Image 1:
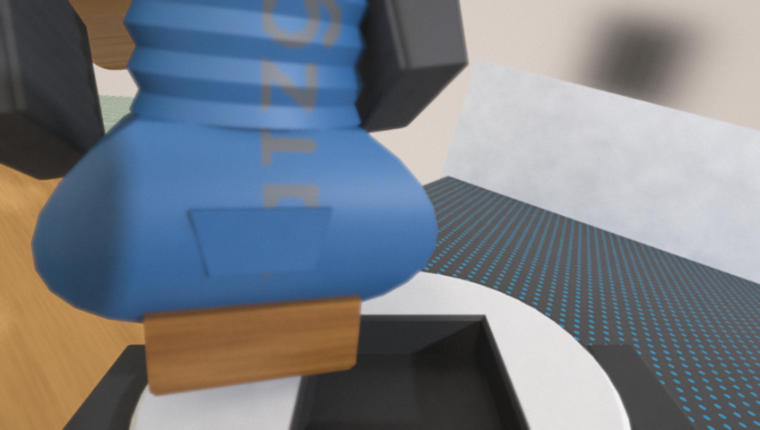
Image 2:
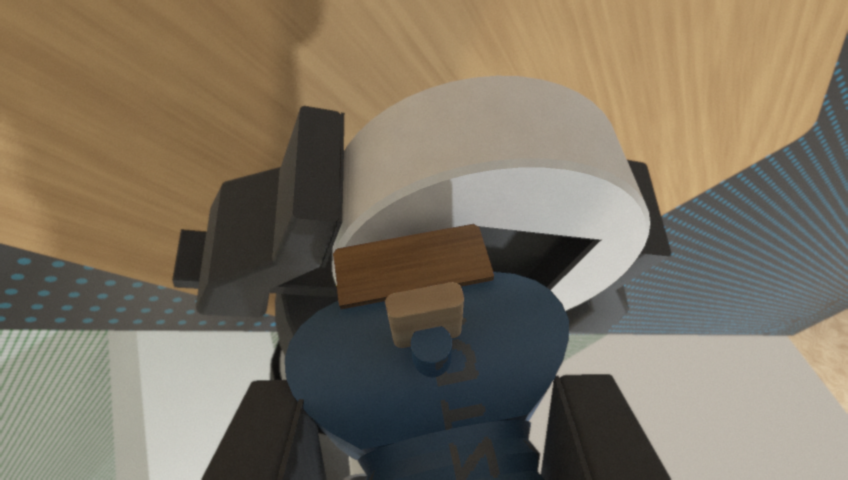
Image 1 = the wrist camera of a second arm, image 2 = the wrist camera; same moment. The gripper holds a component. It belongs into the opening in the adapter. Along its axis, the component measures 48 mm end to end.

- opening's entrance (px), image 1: (405, 369)
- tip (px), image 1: (251, 329)
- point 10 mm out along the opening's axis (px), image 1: (406, 302)
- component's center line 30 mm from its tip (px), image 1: (253, 104)
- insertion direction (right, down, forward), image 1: [0.00, 0.94, 0.34]
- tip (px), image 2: (409, 269)
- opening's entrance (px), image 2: (505, 271)
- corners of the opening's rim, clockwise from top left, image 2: (468, 227), (596, 241), (532, 305), (423, 298)
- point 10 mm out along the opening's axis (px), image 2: (515, 318)
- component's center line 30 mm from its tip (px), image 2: (447, 451)
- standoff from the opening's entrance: 3.6 mm
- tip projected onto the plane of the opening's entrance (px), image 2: (407, 251)
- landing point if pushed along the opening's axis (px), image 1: (253, 351)
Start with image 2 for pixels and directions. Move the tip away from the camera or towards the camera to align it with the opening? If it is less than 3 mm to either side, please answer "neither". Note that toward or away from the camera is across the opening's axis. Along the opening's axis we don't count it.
away
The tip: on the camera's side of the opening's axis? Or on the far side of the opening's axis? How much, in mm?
camera's side, 12.3 mm
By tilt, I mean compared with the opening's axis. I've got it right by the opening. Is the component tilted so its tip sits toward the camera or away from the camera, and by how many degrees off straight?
Tip toward the camera, 2°
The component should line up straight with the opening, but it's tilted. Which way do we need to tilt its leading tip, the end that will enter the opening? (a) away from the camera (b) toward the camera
a
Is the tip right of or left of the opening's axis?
left
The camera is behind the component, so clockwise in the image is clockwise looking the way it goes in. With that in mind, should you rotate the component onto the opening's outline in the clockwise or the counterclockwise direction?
Rotate it in the clockwise direction.
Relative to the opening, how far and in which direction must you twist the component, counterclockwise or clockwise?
Twist it 19° clockwise.
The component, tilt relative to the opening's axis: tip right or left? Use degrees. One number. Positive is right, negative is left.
-5
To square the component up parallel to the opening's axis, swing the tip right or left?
right
